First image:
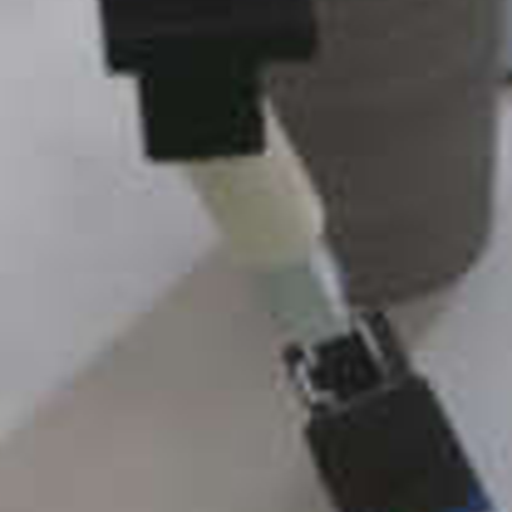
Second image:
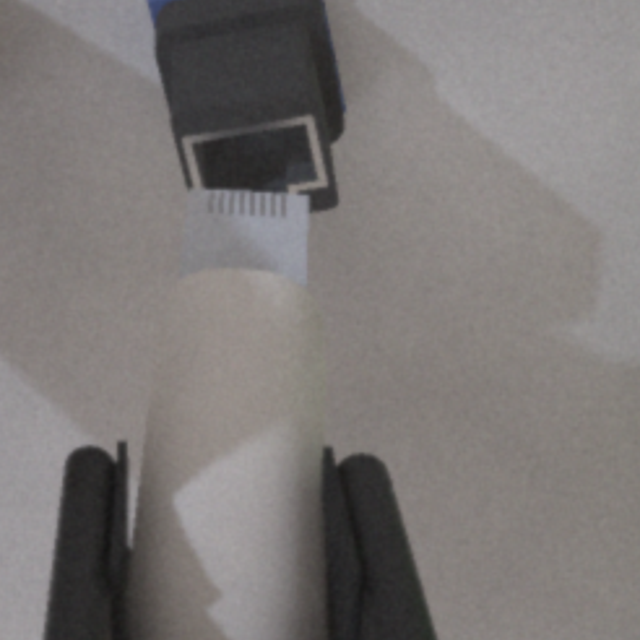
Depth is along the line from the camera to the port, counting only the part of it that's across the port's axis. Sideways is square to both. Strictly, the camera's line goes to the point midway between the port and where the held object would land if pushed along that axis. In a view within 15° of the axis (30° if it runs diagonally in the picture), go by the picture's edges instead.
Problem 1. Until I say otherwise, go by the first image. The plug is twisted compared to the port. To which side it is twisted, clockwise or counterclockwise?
Clockwise

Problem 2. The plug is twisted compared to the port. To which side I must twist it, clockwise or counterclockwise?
Counterclockwise

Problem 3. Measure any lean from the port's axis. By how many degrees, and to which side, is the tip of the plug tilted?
4° to the right

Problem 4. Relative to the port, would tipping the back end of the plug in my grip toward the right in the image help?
Yes

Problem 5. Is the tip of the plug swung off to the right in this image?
Yes.

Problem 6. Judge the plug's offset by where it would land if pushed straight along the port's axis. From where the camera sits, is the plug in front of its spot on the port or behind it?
behind

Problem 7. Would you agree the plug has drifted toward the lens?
No

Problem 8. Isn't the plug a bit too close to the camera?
No

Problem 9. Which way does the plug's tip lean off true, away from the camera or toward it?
Toward

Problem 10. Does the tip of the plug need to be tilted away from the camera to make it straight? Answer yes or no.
yes

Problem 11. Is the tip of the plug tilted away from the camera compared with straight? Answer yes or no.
no
